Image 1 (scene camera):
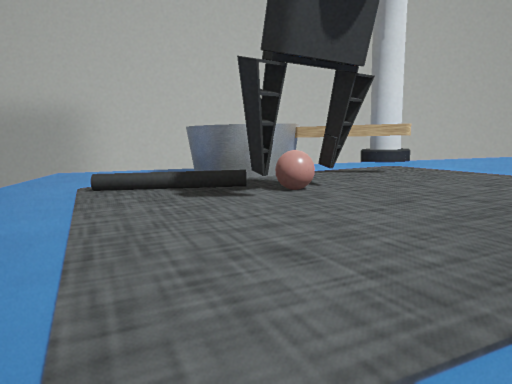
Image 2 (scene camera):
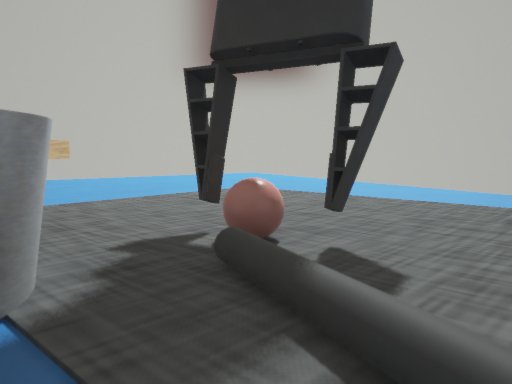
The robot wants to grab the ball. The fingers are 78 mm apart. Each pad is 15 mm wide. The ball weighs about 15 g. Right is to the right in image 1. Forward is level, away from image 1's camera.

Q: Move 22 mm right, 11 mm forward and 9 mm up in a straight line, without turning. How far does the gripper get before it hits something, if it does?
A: All the way
